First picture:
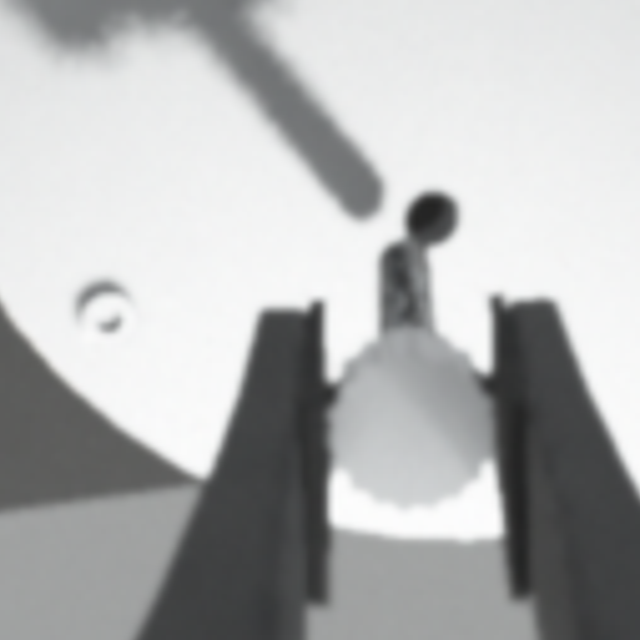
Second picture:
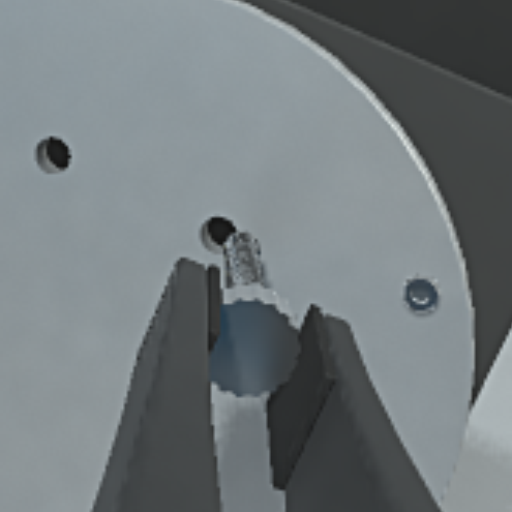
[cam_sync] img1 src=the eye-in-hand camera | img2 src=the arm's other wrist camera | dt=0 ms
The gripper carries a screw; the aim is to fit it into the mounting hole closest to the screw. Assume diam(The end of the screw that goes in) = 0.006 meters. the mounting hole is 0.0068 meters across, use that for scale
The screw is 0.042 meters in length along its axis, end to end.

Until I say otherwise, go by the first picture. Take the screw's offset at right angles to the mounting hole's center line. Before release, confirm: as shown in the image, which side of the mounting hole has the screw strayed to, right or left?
Left
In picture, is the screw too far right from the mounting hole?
No
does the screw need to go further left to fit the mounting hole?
no
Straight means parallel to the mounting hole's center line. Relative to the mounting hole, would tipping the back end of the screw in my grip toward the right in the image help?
Yes
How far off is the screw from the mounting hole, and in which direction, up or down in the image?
2 mm down
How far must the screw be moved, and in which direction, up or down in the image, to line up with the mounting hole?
2 mm up
